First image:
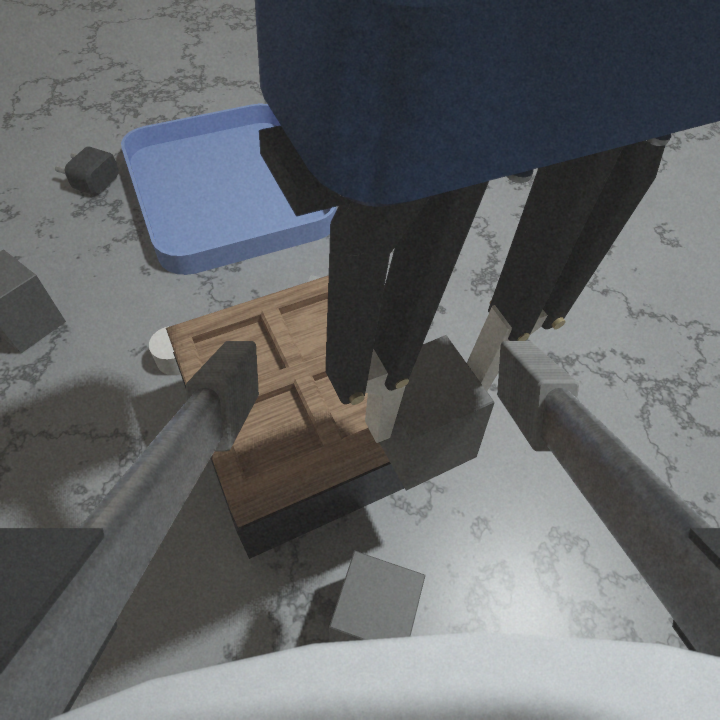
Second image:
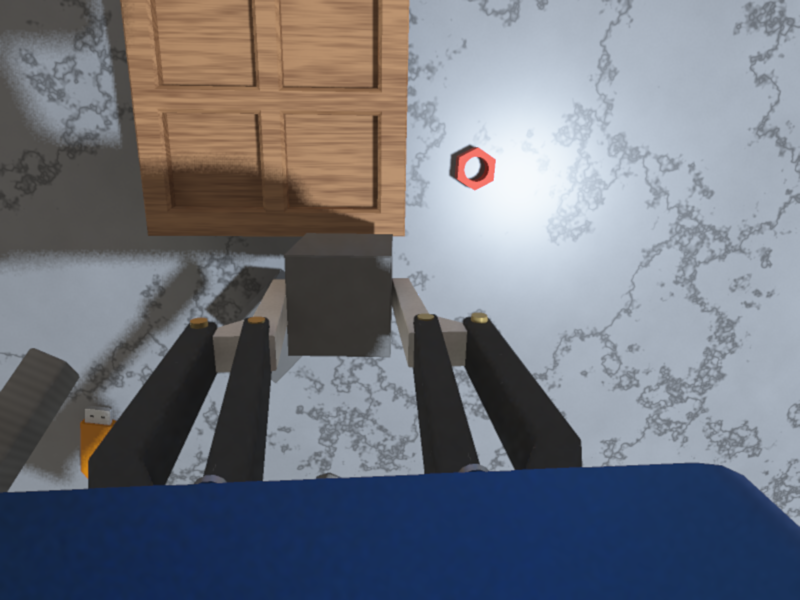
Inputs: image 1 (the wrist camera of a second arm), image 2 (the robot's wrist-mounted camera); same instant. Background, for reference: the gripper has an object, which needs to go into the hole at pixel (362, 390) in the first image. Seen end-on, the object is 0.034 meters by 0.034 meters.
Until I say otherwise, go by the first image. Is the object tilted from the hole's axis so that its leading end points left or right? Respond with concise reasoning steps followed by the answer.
Leading end at [422, 441]
30 mm back along its center line: [426, 406]
If it were straight, that would be at [431, 407]
The difference has a component of 5.1 px left
At about 2.57 px/mm, that's 5.1 / 2.57 = 2.0 mm
Its tail end leans asin(2.0 / 30) = 4° that way, so its leading end points right
Answer: Right
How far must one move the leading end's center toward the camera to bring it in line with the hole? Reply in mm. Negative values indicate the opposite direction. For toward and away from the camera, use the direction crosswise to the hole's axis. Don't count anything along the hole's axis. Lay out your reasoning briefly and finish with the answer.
Leading end at [422, 441], hole at [362, 390]
Gap along the axis ≈ 17.2 mm
Pushed straight in, it lands at [417, 457]
Its miss has a component of 56.7 px toward the camera
Scale that way ≈ 1.86 px/mm
Offset = 56.7 / 1.86 = 30.5 mm
Answer: -30.5
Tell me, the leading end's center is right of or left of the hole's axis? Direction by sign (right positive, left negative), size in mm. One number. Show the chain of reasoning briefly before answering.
Leading end at [422, 441], hole at [362, 390]
Gap along the axis ≈ 17.2 mm
Pushed straight in, it lands at [417, 457]
Its miss has a component of 65.2 px right
Scale that way ≈ 2.1 px/mm
Offset = 65.2 / 2.1 = 31.0 mm
Answer: +31.0
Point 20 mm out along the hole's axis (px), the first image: [364, 368]
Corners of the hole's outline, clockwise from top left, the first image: [312, 374], [379, 349], [414, 407], [343, 436]
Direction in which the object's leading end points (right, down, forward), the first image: [0.02, 0.57, 0.82]
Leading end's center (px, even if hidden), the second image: [350, 275]
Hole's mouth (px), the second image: [331, 163]
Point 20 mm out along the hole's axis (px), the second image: [328, 166]
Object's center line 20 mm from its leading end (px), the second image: [345, 287]
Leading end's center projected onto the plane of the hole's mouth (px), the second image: [351, 265]
